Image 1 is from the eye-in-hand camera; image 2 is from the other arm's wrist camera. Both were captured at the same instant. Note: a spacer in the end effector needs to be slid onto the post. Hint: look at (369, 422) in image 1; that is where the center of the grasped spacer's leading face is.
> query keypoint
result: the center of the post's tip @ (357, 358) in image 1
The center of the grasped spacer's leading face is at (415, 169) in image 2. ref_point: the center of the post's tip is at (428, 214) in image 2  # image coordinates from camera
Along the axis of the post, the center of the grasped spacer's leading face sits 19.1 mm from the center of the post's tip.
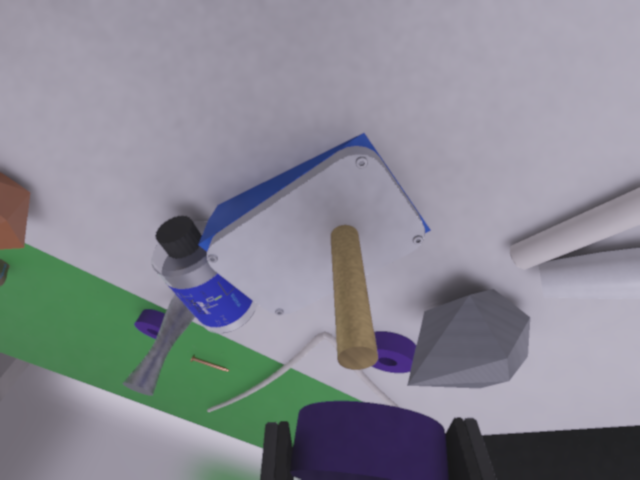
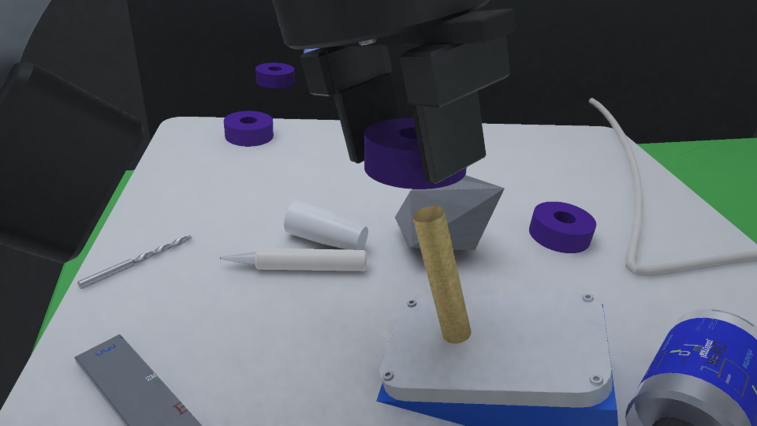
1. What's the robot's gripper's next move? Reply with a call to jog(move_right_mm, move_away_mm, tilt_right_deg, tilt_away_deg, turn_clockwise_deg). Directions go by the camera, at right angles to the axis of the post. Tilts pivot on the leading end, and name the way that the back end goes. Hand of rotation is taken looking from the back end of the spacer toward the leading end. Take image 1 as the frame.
jog(-1.3, 0.1, 10, -11, 0)
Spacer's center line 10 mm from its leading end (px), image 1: (367, 467)
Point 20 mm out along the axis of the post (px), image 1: (364, 426)
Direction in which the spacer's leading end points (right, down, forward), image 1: [0.13, -0.77, 0.63]
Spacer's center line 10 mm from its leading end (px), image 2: (416, 143)
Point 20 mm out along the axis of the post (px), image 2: (417, 167)
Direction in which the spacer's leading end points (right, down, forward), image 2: [-0.01, 0.89, 0.45]
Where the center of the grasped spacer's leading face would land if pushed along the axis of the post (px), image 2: (425, 213)
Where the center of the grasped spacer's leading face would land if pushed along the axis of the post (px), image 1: (361, 358)
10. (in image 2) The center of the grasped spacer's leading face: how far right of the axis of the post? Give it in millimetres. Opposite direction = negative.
-0.9
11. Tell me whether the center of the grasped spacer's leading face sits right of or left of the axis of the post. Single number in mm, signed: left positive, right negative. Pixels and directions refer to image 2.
+0.9
